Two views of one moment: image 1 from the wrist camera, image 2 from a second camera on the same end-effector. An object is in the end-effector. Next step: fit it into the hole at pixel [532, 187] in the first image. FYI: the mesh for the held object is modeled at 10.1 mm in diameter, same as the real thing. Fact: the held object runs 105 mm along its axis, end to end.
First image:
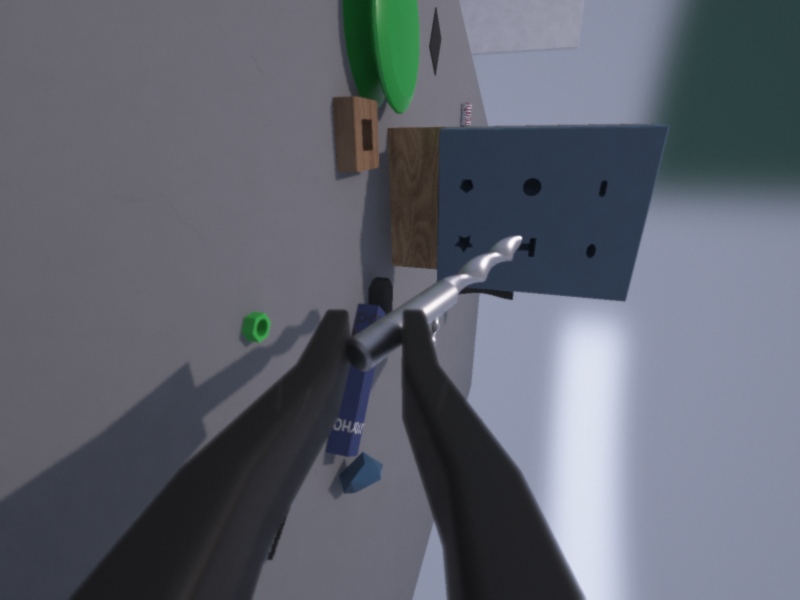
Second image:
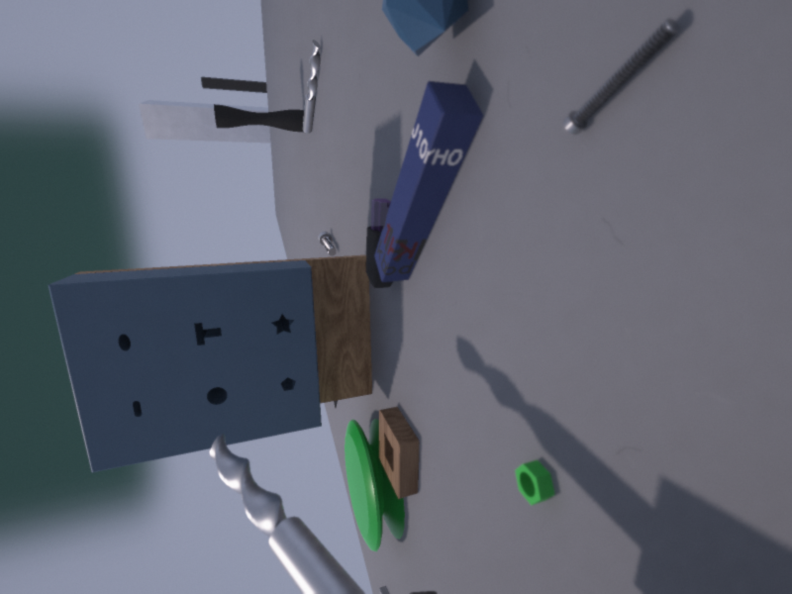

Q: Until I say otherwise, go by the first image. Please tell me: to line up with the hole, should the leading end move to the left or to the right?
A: right
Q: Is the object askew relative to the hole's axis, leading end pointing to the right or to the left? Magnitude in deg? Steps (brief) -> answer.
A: Leading end at (514, 244)
50 mm back along its center line: (458, 284)
If it were straight, that would be at (510, 288)
The difference has a component of 52.8 px to the left
At about 2.85 px/mm, that's 52.8 / 2.85 = 18.5 mm
Its back end leans asin(18.5 / 50) = 22° that way, so its leading end points to the right
=> 22° right
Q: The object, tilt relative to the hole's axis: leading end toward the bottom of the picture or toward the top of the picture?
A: up
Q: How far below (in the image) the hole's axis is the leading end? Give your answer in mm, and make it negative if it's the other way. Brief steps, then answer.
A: Leading end at (514, 244), hole at (532, 187)
Gap along the axis ≈ 72.2 mm
Pushed straight in, it lands at (517, 209)
Its miss has a component of 22.8 px toward the bottom of the picture
Scale that way ≈ 1.69 px/mm
Offset = 22.8 / 1.69 = 13.5 mm
=> 13.5
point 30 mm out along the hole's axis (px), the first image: (532, 197)
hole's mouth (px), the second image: (217, 396)
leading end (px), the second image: (217, 446)
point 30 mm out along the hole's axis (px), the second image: (212, 423)
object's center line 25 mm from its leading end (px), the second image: (241, 476)
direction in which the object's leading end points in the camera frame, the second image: [-0.66, -0.14, 0.73]
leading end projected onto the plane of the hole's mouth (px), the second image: (228, 372)
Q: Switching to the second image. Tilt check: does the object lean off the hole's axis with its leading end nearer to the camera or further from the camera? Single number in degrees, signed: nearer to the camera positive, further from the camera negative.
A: -8
